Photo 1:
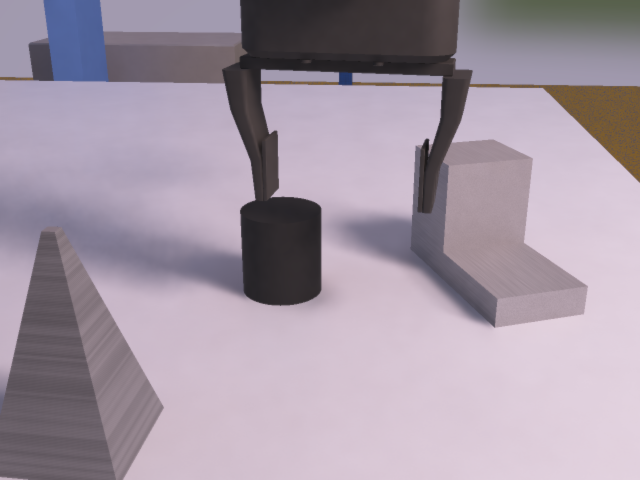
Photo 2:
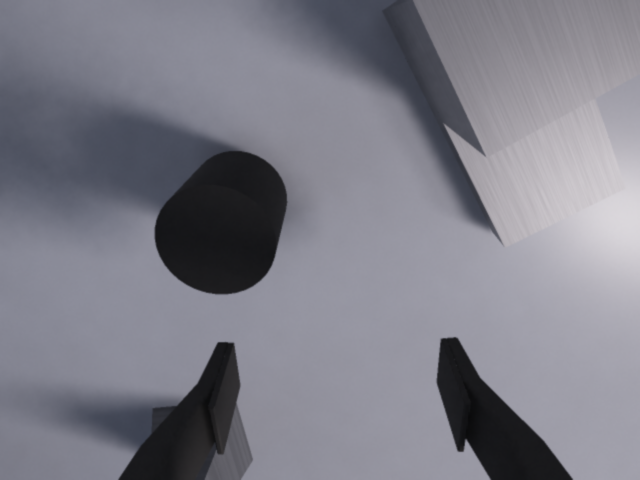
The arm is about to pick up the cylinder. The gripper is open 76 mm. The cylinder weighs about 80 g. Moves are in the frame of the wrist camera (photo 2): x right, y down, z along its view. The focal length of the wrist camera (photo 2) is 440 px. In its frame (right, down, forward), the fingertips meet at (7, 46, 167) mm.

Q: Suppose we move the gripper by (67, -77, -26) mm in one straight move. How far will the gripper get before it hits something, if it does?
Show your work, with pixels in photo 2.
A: Path of the gripper's tip: (337, 362) to (550, 144)
Height above the table: 73 mm to 63 mm
Nothing is in the way.
Answer: All the way
